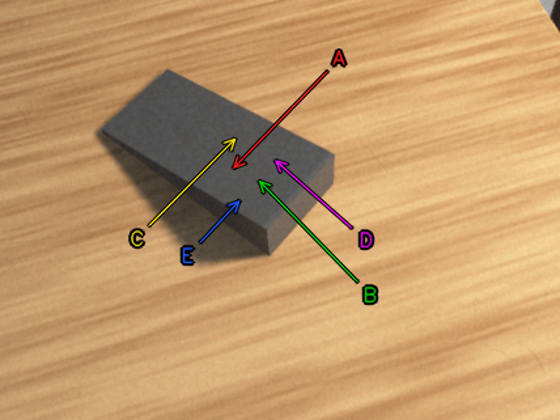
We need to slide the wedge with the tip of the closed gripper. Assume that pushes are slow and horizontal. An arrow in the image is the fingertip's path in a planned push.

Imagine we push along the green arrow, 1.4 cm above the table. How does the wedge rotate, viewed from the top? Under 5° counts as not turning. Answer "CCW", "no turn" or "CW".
no turn
